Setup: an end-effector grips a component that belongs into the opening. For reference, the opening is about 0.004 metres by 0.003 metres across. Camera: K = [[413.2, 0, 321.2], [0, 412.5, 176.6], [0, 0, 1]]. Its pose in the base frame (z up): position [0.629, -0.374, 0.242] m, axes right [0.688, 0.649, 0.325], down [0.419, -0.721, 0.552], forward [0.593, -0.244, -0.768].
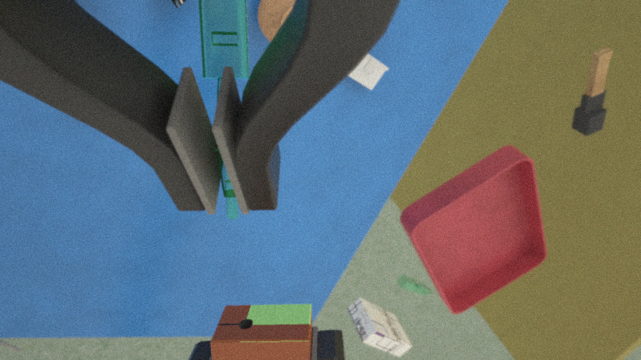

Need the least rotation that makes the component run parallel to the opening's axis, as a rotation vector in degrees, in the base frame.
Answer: [2, 3, 3]
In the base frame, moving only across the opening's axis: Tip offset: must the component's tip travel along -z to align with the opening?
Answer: No
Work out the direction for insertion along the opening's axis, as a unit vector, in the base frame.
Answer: [0.58, -0.74, 0.33]
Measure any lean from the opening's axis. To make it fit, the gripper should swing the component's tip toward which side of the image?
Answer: Right
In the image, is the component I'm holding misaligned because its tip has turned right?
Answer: No
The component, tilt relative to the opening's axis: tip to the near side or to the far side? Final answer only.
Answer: Near side
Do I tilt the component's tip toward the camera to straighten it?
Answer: No.
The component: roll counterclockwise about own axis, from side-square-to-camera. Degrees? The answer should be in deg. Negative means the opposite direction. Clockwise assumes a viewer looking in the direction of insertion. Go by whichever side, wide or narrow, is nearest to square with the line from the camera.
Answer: -1
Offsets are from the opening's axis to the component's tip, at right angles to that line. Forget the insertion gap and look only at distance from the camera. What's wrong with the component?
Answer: Too far from the camera.
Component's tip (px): (232, 217)
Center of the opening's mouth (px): (245, 323)
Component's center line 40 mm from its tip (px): (225, 44)
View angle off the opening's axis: 56 deg
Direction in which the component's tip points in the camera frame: [0.00, 0.98, 0.20]
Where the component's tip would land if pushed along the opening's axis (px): (242, 321)
